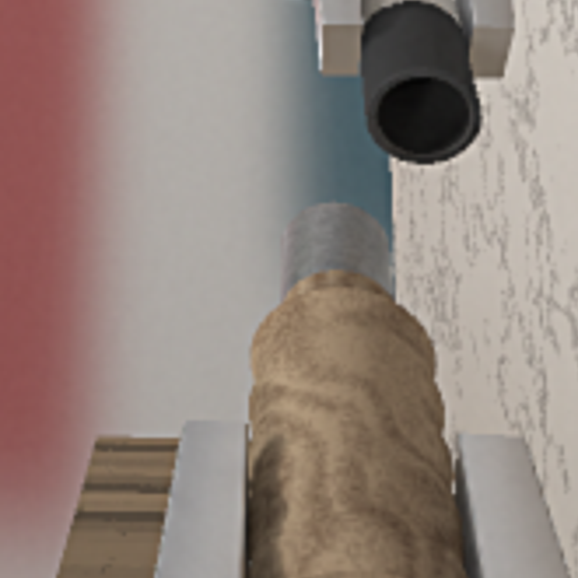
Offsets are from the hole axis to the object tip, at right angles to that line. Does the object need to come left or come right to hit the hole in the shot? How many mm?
Right, 13 mm

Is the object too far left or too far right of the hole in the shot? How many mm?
Left, 13 mm

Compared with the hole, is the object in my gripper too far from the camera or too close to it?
It's too close to the camera.
